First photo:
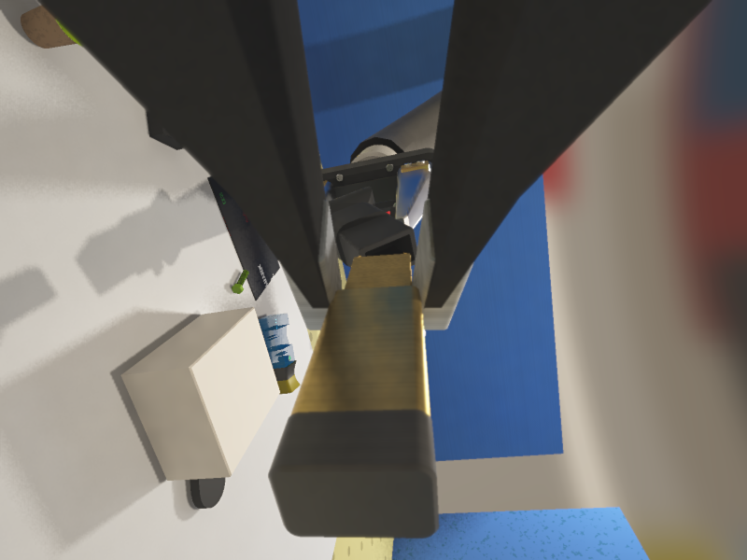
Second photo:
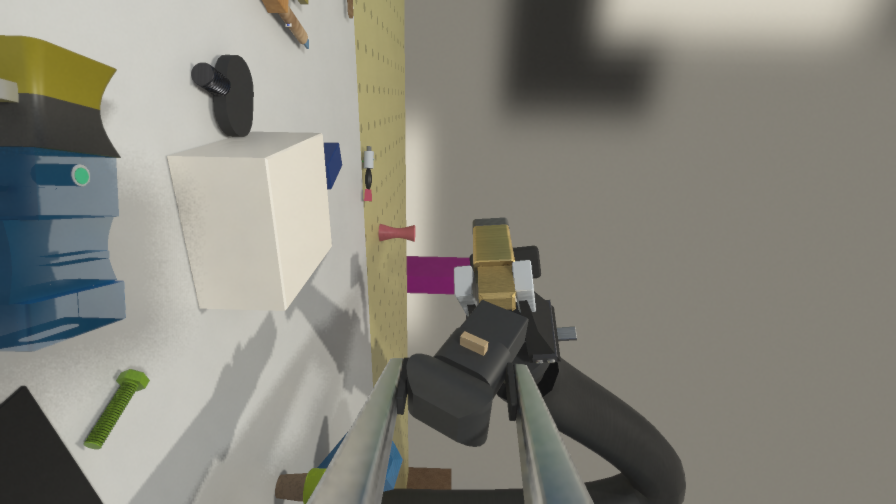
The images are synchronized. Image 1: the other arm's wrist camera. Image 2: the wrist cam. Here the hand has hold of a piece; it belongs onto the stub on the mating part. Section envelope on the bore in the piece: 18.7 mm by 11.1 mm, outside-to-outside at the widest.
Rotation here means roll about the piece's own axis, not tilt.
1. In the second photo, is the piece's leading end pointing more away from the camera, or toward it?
away
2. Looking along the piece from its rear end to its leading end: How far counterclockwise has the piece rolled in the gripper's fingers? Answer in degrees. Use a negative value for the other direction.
-1
